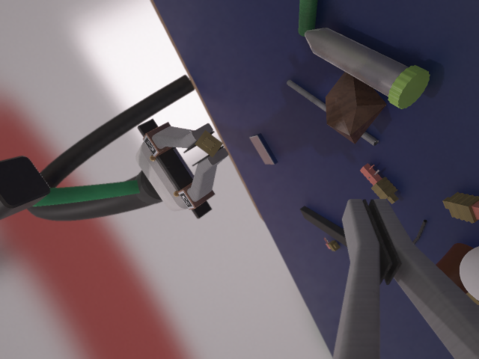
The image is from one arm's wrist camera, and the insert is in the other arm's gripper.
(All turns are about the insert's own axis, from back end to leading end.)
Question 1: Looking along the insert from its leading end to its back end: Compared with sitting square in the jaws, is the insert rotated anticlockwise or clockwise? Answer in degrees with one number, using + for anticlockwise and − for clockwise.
21
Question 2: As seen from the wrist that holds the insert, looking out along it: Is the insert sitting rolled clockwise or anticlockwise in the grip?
Clockwise
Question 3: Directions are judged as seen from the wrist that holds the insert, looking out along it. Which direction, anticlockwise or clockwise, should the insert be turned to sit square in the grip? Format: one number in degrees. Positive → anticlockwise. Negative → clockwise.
21
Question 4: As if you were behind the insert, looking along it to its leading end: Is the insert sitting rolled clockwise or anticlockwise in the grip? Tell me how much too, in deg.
Clockwise, 21°
